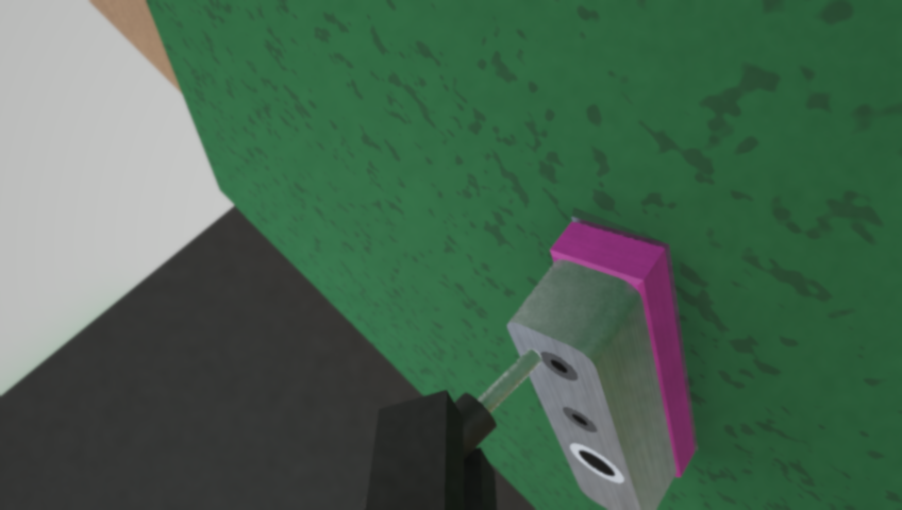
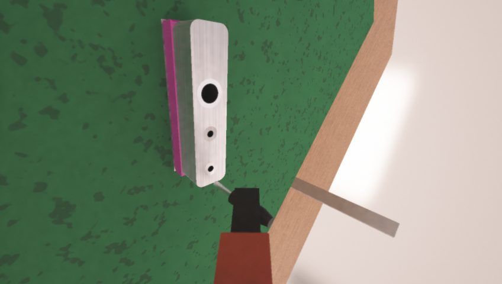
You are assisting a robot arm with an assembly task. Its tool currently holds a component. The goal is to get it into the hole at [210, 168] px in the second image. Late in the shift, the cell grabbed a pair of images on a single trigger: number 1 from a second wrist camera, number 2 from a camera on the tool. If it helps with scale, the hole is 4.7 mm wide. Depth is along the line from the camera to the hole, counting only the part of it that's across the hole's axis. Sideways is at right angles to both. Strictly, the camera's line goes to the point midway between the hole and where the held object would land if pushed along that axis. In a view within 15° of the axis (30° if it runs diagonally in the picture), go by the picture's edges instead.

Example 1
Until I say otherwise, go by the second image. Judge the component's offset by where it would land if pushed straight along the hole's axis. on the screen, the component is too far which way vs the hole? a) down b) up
a
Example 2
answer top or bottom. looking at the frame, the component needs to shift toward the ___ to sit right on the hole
top
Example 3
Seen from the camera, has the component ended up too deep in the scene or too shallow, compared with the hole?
Too deep
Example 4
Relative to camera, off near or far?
Far
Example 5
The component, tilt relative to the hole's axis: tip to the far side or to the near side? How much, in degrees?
near side, 9 degrees
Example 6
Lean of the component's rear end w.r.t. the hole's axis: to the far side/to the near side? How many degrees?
far side, 9 degrees
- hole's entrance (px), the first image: [558, 366]
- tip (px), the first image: [536, 353]
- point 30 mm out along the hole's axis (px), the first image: [484, 473]
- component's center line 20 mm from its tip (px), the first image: [473, 416]
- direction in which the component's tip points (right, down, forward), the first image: [0.71, -0.60, 0.37]
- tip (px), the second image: [215, 183]
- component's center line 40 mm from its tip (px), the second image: [259, 214]
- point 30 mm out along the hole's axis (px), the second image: [238, 189]
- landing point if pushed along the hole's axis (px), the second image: [211, 180]
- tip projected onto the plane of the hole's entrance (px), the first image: [546, 340]
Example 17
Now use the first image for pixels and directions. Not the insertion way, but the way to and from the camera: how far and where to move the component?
8.3 mm farther from the camera
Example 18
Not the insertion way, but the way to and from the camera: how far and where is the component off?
8.3 mm too close to the camera
